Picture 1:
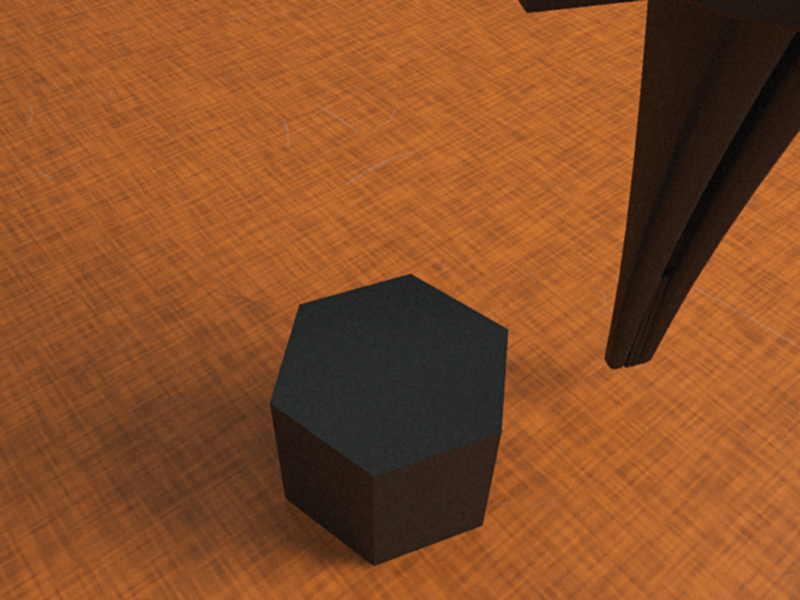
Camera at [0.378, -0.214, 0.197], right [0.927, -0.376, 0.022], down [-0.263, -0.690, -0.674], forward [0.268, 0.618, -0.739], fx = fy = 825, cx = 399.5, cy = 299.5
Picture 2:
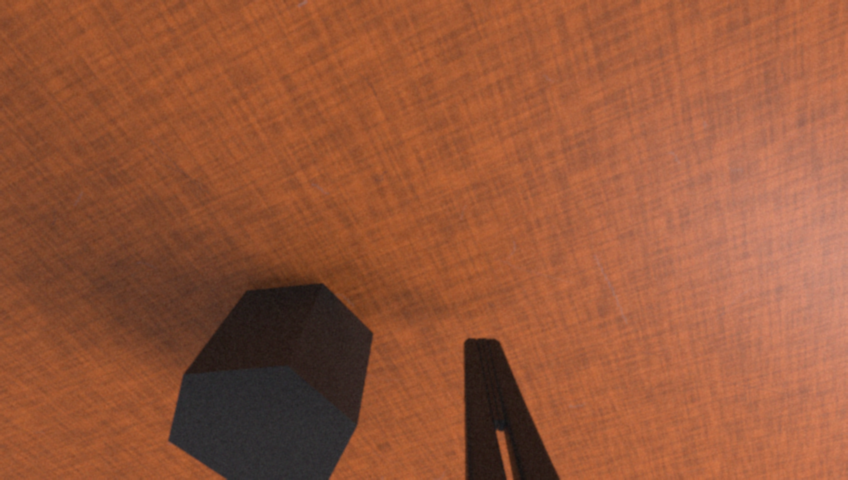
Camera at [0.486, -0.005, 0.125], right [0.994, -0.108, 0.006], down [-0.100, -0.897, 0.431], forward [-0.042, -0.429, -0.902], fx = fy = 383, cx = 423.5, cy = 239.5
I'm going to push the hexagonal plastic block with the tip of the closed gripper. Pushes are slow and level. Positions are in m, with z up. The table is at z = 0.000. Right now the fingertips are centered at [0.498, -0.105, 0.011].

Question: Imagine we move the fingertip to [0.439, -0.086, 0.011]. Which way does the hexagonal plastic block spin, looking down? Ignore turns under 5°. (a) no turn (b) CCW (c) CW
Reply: b
